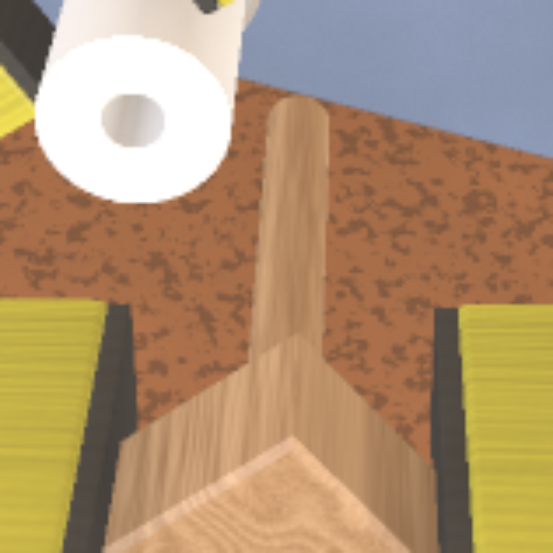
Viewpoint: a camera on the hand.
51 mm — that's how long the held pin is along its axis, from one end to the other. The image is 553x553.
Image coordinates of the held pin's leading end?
(298, 119)

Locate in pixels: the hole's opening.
(132, 124)

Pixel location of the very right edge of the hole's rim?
(164, 128)

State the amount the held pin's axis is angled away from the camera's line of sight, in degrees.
32.2

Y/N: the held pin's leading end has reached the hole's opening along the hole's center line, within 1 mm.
Yes

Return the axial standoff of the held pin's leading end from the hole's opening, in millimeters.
0.7

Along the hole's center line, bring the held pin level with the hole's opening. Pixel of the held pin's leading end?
(299, 115)

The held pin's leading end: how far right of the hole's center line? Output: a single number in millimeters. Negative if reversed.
13.4

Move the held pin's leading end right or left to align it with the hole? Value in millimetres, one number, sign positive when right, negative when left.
-13.4

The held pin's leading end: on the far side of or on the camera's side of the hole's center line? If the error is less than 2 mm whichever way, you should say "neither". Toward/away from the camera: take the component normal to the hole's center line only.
Camera's side

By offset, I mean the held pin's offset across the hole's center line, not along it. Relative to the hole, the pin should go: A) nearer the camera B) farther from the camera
B
